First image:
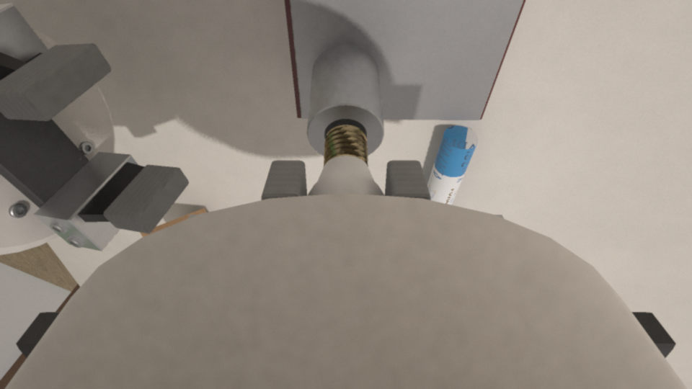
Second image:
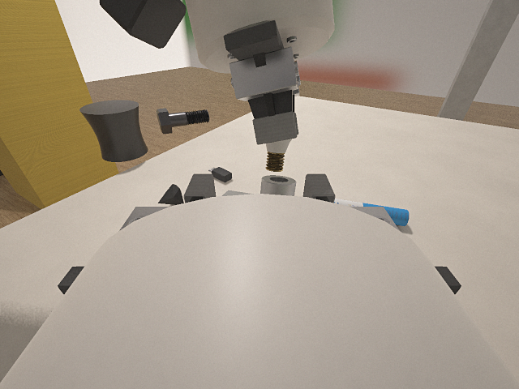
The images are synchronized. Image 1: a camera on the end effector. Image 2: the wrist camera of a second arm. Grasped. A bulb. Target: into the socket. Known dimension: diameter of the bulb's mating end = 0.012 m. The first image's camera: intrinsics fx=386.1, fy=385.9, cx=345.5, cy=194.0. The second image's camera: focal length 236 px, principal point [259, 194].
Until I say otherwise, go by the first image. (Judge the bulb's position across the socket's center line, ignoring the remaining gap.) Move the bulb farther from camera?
Yes
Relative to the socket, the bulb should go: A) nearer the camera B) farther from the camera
B
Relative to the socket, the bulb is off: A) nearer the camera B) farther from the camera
A
